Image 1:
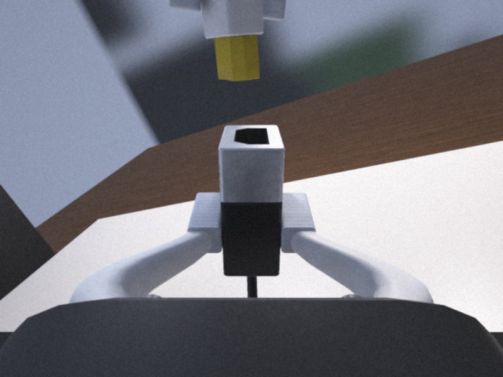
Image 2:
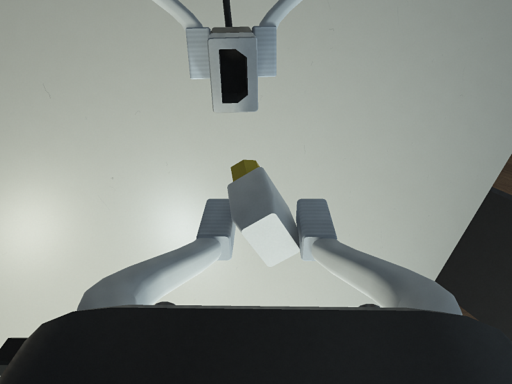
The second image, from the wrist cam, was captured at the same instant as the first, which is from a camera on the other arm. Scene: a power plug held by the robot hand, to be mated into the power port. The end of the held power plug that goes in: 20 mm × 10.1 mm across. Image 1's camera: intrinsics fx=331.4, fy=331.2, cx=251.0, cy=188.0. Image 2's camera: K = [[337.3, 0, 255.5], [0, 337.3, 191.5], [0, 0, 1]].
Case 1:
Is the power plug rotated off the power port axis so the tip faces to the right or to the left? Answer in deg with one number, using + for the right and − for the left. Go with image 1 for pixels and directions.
+4

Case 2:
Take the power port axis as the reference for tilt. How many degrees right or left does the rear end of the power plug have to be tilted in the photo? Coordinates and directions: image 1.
4° right.

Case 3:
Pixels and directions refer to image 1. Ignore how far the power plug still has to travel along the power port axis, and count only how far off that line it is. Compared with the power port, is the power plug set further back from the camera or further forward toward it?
Further back

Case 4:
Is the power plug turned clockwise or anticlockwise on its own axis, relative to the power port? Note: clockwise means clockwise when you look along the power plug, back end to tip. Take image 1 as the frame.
anticlockwise

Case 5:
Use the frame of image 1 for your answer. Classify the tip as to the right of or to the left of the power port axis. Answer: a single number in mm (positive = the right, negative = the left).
-5.1

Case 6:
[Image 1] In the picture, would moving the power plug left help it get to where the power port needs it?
No
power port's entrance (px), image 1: (251, 135)
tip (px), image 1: (236, 78)
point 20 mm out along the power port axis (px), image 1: (251, 68)
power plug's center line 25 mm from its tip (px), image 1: (231, 9)
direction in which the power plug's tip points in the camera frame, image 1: [0.07, 0.91, 0.41]
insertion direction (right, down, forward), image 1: [0.00, 0.92, 0.40]
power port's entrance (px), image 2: (234, 77)
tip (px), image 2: (253, 178)
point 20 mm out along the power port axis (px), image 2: (235, 89)
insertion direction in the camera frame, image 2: [-0.07, -0.51, 0.86]
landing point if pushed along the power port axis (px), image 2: (251, 164)
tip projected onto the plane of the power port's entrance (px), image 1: (237, 112)

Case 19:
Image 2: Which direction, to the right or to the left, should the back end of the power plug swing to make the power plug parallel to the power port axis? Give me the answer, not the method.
left

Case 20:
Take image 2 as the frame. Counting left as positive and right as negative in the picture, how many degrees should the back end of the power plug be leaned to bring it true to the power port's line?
4°

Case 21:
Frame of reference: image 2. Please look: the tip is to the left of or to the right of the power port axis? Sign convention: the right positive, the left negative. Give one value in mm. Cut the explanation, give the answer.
+2.8

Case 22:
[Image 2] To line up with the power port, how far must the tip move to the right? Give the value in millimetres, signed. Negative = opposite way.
-2.8
